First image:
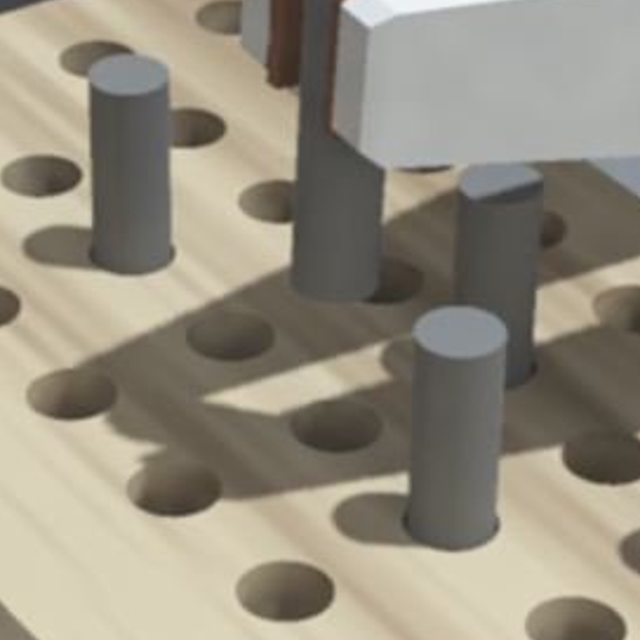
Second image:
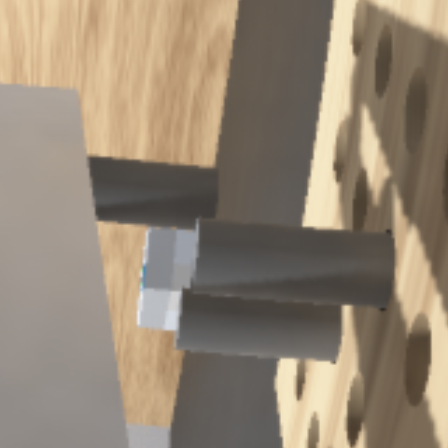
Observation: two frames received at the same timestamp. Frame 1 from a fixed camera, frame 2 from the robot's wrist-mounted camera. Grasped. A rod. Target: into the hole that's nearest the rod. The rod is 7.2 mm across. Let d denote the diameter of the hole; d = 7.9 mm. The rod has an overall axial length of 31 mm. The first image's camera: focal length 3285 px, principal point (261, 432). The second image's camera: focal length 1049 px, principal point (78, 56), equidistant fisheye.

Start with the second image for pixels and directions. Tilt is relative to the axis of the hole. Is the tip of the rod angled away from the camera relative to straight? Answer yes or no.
yes

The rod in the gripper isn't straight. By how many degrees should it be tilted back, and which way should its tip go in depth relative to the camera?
4°, tip toward the camera

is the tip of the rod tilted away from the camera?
yes

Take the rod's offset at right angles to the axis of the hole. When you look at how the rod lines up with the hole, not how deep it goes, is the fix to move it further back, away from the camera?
No

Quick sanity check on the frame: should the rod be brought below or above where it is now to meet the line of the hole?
Above

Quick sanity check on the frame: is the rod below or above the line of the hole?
Below
